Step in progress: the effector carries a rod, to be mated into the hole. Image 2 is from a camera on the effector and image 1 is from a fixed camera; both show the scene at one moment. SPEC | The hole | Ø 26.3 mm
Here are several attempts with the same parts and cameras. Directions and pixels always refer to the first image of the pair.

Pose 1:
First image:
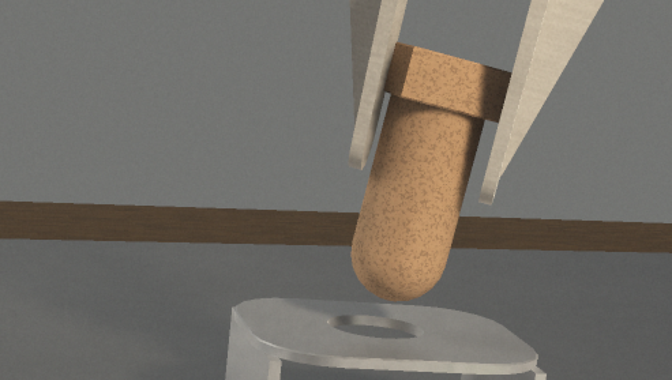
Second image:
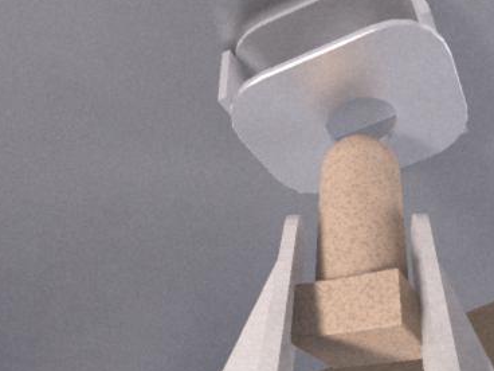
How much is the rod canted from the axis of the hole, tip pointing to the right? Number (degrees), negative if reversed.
-8

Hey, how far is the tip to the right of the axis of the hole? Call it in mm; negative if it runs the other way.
2

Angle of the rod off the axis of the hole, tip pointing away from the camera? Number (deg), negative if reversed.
-3

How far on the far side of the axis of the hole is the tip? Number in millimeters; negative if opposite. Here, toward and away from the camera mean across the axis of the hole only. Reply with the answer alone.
1
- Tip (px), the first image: (387, 298)
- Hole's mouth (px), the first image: (375, 326)
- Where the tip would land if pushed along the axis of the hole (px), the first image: (383, 326)

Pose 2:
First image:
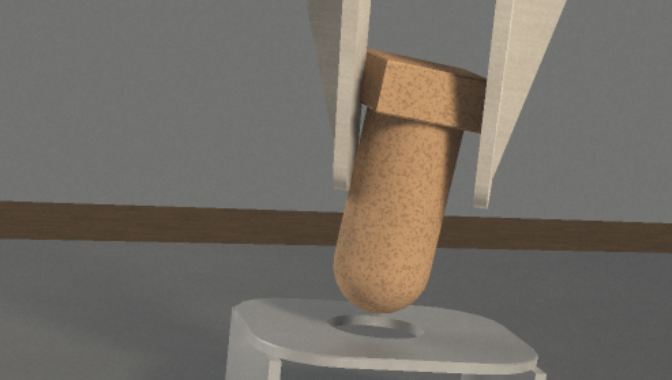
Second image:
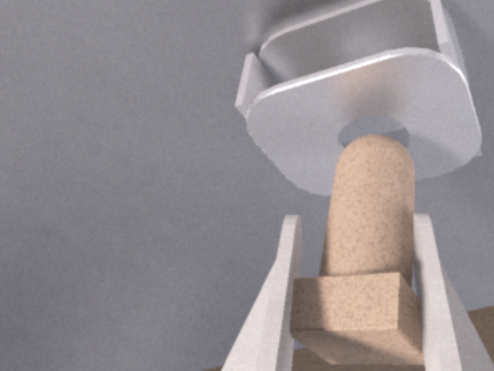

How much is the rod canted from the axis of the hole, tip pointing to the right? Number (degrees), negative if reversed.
-6

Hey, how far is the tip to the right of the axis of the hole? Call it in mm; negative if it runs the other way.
-2

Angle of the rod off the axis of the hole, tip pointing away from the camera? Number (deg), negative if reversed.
1

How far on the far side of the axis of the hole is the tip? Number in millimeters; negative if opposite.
-5
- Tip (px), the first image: (371, 310)
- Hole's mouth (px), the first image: (375, 326)
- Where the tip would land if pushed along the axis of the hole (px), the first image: (369, 329)
